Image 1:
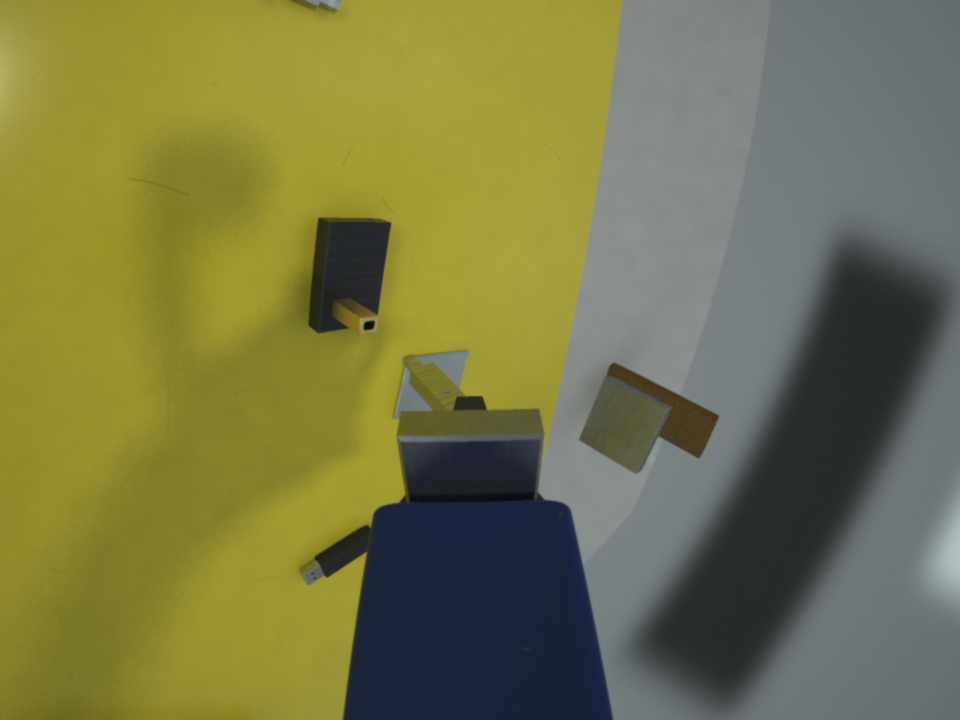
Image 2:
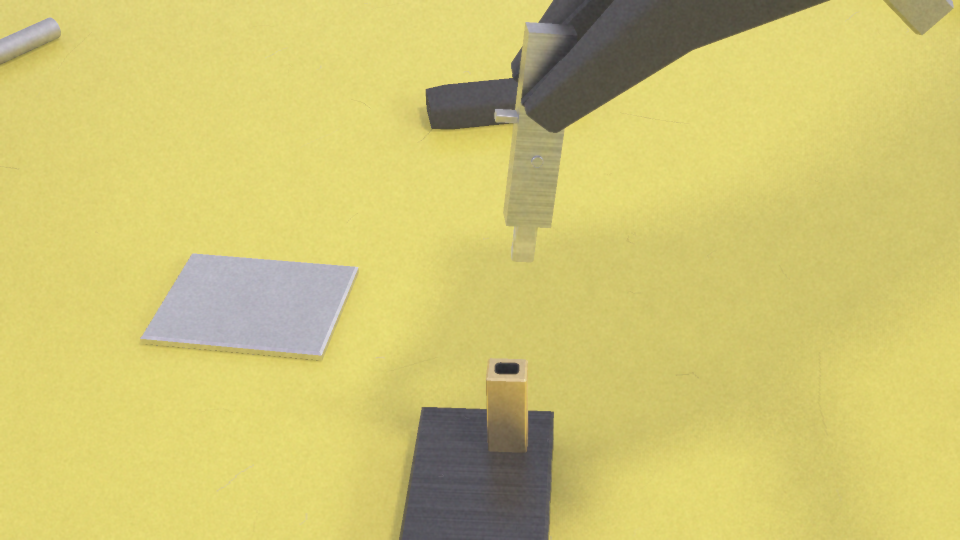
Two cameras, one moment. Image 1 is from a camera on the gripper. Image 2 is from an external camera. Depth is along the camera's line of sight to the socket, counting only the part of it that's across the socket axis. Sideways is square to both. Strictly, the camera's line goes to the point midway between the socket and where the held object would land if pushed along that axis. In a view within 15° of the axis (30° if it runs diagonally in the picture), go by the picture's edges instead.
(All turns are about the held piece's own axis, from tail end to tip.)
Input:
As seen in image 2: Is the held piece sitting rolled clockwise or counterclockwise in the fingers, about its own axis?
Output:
clockwise

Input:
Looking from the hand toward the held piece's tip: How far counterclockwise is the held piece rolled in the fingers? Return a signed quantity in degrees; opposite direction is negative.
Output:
-5
